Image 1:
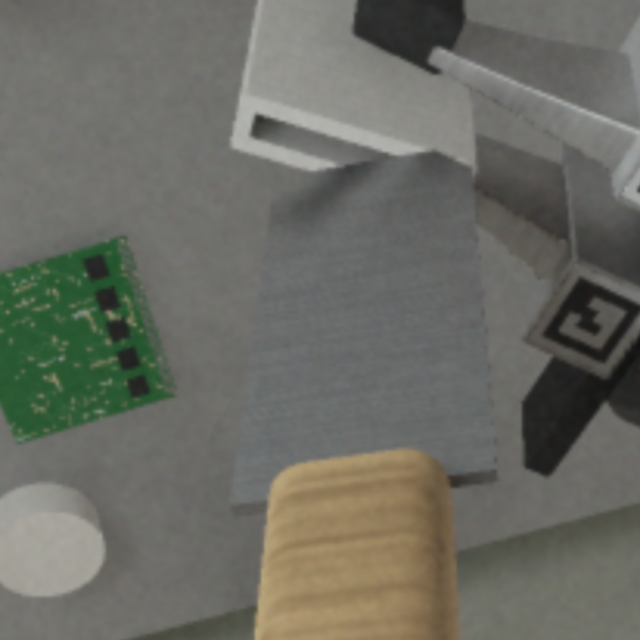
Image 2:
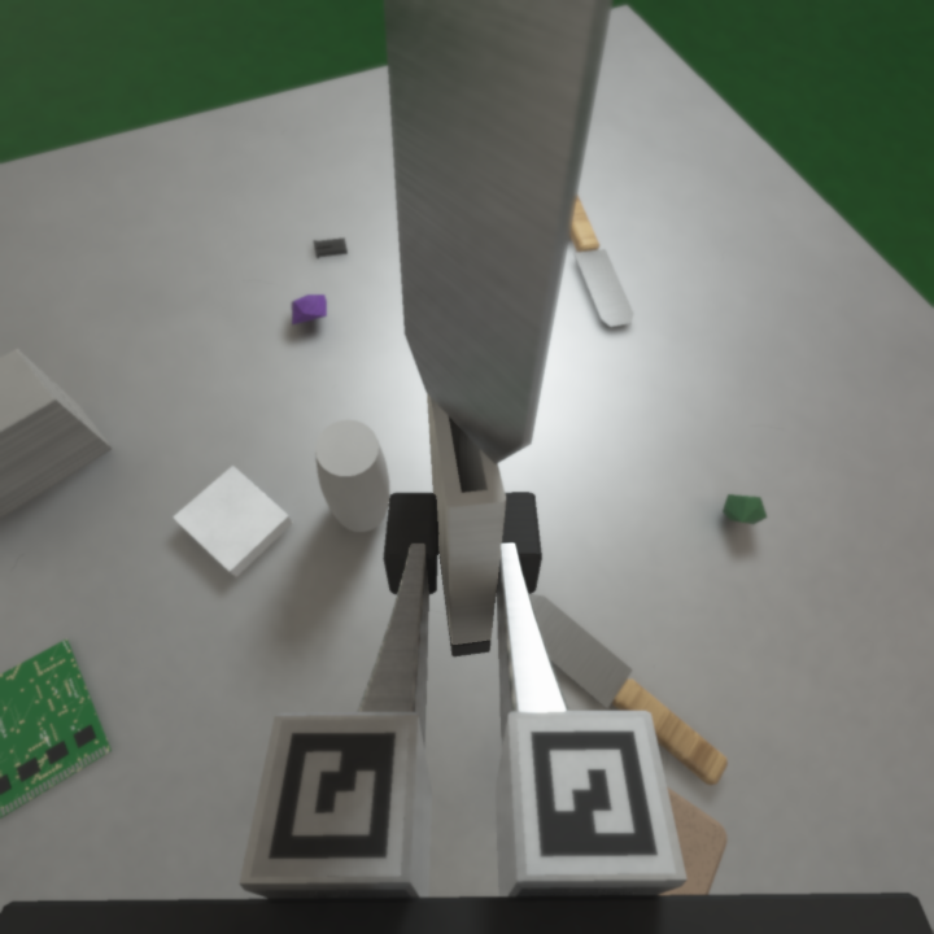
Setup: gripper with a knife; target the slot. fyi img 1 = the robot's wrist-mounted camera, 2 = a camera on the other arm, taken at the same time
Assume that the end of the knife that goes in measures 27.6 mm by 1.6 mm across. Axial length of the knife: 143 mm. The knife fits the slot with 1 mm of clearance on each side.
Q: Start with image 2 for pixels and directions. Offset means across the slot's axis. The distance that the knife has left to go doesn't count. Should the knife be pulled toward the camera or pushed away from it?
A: pushed
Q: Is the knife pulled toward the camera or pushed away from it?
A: pulled
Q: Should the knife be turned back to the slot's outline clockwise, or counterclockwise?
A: clockwise
